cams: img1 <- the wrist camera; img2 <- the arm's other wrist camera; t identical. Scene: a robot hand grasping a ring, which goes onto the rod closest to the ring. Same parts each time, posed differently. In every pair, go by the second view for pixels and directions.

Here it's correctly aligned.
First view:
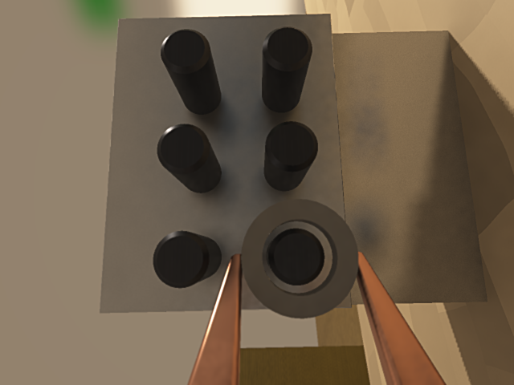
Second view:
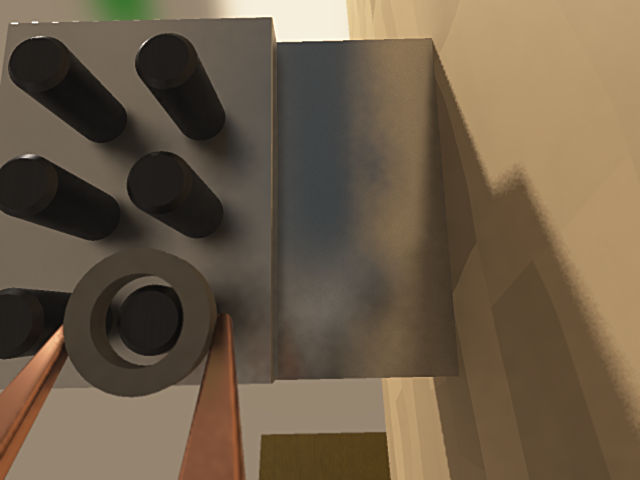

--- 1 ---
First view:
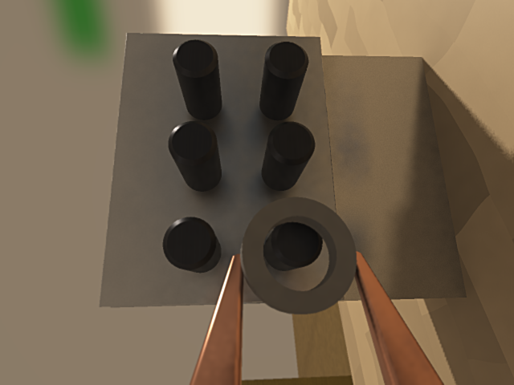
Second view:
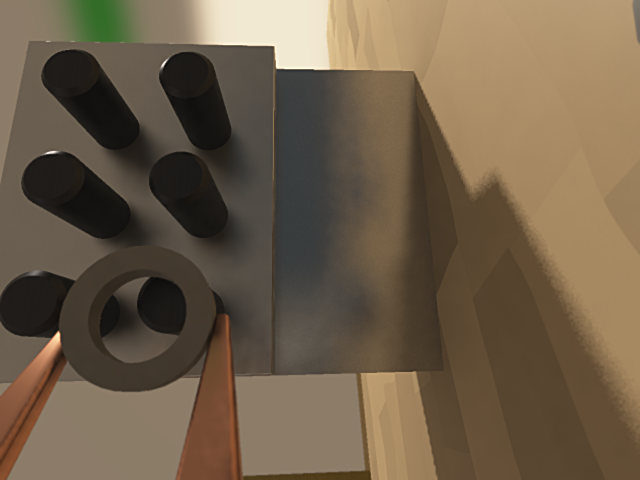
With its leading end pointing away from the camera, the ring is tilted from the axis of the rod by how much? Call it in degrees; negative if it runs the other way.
2

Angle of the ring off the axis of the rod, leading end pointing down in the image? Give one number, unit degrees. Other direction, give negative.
6

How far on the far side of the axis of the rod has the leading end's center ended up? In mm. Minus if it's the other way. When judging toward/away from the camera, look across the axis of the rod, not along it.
0.8
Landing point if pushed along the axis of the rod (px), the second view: (156, 321)
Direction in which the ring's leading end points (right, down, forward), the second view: [-0.12, 0.35, 0.93]
